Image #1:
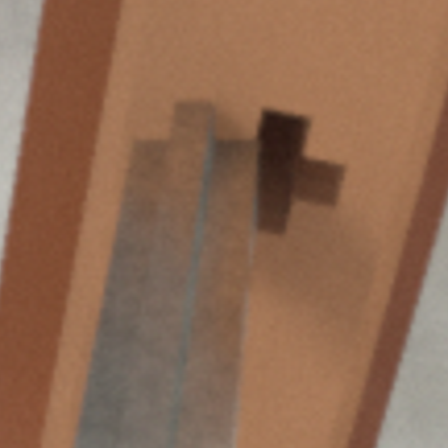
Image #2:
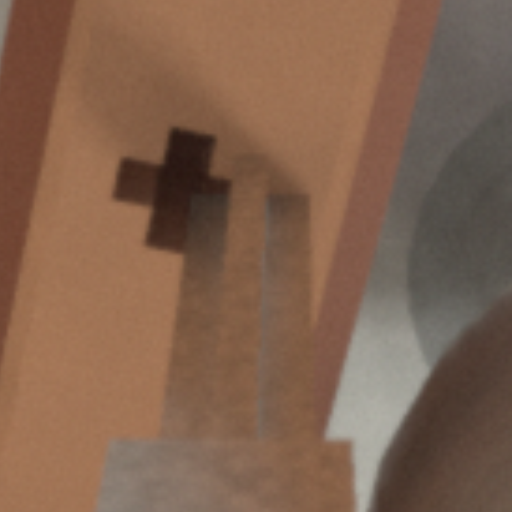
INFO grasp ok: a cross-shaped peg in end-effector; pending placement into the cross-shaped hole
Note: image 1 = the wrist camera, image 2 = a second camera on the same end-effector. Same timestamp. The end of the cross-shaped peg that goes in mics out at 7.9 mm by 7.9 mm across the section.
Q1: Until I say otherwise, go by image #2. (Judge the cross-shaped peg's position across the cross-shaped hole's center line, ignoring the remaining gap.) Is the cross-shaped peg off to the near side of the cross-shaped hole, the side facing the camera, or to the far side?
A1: far

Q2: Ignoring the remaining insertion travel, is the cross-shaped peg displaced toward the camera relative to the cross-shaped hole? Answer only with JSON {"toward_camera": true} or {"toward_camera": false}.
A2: {"toward_camera": false}

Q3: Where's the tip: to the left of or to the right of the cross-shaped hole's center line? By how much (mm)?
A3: right, 4.9 mm

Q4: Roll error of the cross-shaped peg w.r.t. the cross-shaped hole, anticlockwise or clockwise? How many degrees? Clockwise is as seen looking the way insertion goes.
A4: anticlockwise, 13°

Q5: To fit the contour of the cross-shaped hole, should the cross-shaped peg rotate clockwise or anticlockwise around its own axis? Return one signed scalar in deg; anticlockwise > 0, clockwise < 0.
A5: -13

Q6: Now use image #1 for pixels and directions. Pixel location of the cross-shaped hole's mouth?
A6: (273, 173)

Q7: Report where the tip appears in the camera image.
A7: (196, 156)

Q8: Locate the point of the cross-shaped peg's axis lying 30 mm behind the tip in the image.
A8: (159, 425)

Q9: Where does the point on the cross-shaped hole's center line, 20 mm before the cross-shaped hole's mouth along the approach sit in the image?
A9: (259, 342)

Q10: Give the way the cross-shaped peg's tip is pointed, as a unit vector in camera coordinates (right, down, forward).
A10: [0.00, -0.56, 0.83]

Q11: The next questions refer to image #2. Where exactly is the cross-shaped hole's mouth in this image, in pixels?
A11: (180, 191)

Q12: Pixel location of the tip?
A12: (251, 210)

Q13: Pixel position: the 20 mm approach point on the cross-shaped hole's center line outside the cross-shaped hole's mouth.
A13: (161, 309)

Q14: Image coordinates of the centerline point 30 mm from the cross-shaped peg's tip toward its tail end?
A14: (239, 410)

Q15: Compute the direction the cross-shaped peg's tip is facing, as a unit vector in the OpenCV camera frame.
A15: [0.00, -0.33, 0.94]

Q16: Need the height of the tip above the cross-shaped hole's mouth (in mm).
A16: 0.2 mm

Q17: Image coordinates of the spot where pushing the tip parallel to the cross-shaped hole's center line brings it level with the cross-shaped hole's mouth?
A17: (251, 209)

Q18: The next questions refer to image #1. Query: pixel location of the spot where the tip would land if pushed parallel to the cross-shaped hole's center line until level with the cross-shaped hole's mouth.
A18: (197, 155)
